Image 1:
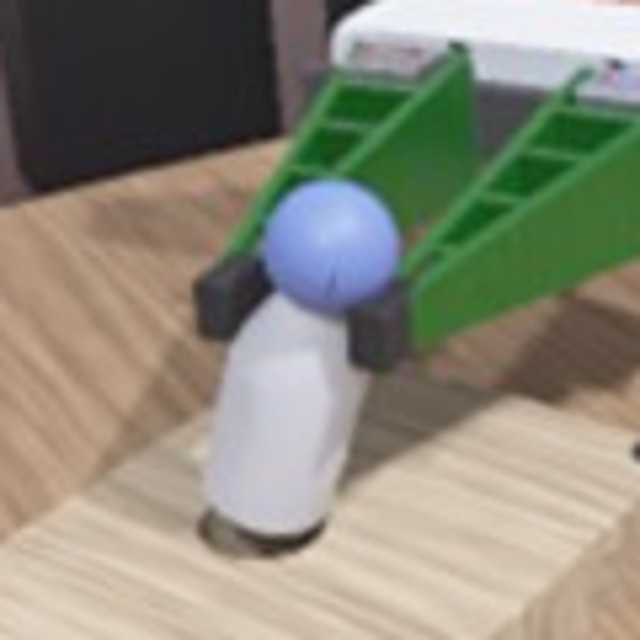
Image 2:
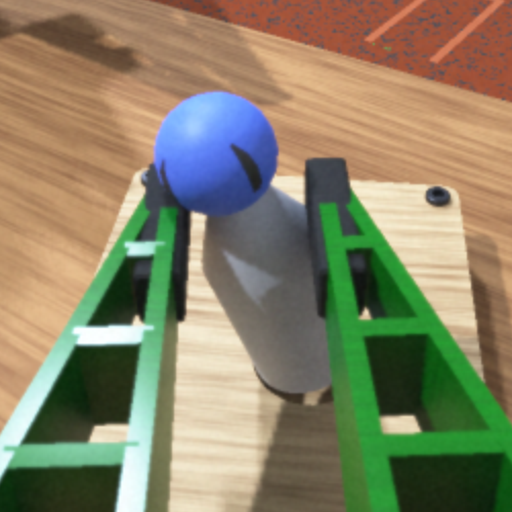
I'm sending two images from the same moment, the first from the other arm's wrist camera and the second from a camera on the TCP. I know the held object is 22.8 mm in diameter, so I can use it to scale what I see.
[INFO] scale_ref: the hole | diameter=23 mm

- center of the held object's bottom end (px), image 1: (265, 489)
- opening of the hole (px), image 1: (262, 523)
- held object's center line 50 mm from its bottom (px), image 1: (329, 252)
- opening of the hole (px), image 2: (307, 357)
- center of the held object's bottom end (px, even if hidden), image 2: (308, 345)
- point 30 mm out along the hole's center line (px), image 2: (311, 251)
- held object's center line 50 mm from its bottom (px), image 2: (217, 157)
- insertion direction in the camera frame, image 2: [0.02, 0.81, 0.58]
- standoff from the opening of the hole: 6.0 mm
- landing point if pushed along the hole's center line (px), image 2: (308, 364)
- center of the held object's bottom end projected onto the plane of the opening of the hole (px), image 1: (268, 518)

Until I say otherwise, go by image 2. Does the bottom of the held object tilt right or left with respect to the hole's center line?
right

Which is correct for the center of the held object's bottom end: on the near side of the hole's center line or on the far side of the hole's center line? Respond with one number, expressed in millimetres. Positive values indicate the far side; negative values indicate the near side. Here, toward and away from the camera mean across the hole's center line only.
-1.9
